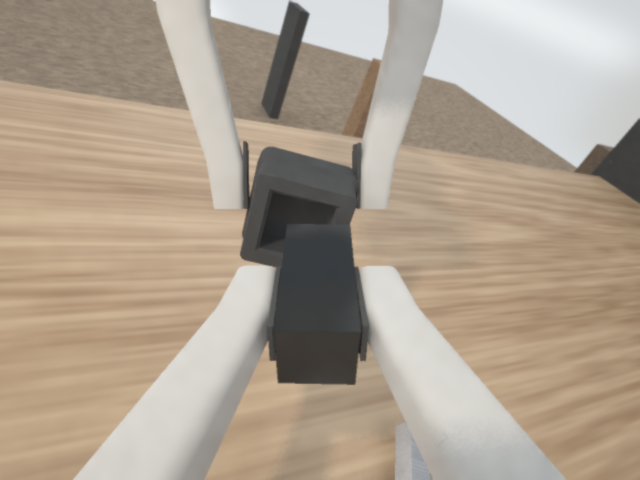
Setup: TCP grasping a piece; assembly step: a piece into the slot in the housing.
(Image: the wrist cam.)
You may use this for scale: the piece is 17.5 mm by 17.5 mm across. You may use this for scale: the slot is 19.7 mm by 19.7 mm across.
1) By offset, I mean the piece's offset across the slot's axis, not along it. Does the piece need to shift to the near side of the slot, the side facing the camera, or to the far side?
near
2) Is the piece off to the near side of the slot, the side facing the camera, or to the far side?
far
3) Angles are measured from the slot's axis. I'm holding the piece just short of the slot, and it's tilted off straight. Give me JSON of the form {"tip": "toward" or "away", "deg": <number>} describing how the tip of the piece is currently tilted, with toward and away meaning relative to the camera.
{"tip": "toward", "deg": 7}
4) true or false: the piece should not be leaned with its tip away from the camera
false
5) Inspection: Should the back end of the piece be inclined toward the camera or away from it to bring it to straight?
The back end should be inclined 7° toward the camera.
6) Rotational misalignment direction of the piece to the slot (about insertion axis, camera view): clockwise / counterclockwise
counterclockwise
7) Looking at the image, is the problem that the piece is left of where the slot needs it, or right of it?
It's right of it.
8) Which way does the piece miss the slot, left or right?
right
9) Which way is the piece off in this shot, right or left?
It's off to the right.
